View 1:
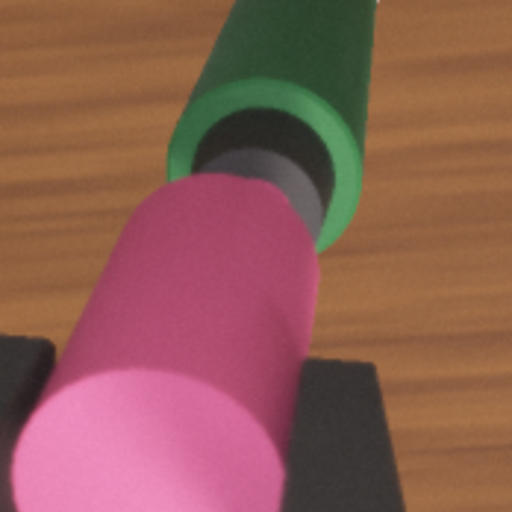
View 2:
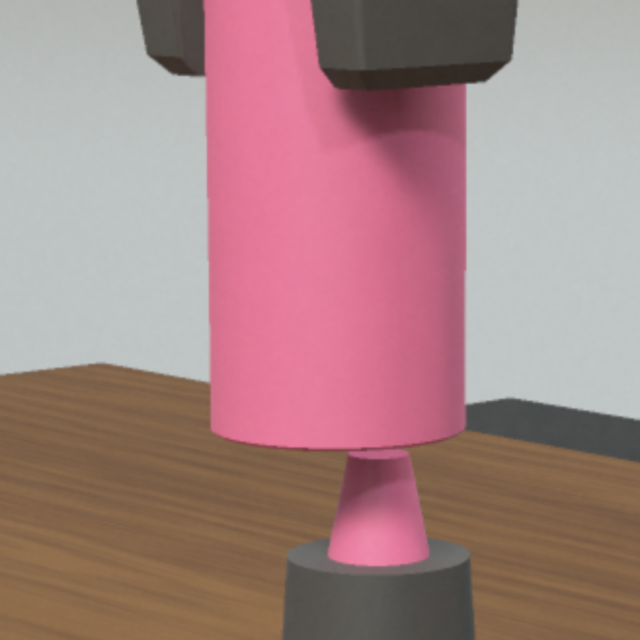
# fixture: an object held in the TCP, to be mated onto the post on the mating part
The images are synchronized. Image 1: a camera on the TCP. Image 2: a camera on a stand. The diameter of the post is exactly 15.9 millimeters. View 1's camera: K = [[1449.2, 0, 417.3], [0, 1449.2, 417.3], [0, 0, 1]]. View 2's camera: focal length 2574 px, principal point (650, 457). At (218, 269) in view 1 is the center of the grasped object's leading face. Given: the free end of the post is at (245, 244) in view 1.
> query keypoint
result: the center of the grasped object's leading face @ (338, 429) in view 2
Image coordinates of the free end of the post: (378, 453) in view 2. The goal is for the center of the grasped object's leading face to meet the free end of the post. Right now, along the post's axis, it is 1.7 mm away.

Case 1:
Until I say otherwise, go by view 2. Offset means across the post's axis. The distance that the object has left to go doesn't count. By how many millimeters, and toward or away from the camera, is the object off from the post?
0.9 mm away from the camera.
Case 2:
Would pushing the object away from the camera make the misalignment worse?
Yes
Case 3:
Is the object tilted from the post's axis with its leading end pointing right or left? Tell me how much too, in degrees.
0 degrees
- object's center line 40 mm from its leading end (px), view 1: (155, 475)
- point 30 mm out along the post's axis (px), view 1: (209, 381)
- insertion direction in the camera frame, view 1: [-0.01, -0.47, 0.88]
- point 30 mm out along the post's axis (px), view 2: (377, 65)
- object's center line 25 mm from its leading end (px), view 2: (336, 107)
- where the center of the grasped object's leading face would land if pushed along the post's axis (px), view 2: (338, 451)
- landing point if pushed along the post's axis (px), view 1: (220, 262)
